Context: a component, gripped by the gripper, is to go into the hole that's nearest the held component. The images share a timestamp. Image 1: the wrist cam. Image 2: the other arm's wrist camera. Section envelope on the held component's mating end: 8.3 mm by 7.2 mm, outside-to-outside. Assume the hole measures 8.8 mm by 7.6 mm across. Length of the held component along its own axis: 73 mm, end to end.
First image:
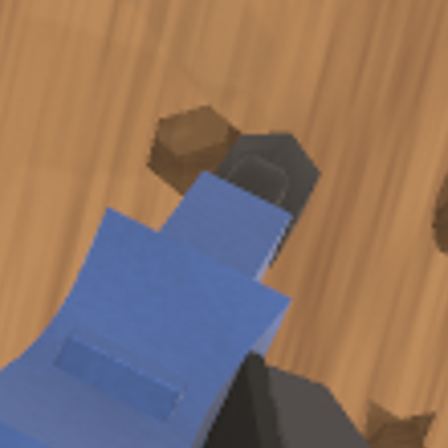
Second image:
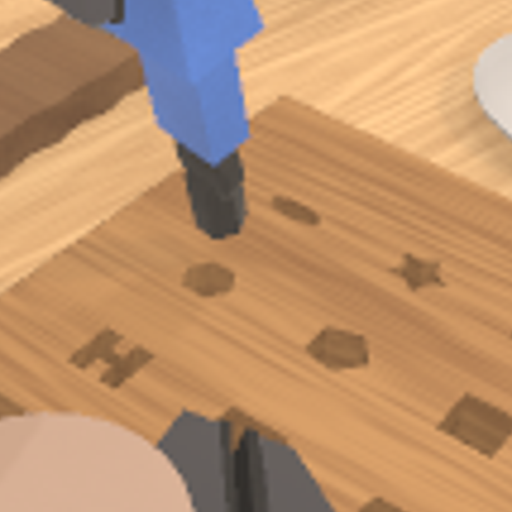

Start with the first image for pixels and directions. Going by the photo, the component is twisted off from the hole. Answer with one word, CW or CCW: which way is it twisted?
CW
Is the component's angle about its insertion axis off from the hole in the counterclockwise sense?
No.
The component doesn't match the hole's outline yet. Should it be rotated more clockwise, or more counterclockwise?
It should be rotated more counterclockwise.
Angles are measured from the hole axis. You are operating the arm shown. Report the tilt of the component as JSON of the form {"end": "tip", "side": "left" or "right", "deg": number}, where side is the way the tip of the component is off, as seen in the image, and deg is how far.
{"end": "tip", "side": "right", "deg": 16}
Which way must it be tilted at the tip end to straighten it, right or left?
left
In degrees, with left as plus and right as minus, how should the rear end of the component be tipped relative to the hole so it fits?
-16°
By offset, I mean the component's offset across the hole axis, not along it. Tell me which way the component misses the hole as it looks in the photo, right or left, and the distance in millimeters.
Right, 5.8 millimeters
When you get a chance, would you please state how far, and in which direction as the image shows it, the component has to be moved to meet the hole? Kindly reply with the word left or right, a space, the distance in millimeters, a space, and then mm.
left 5.8 mm
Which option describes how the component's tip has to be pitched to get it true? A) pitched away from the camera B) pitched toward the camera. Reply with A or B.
B
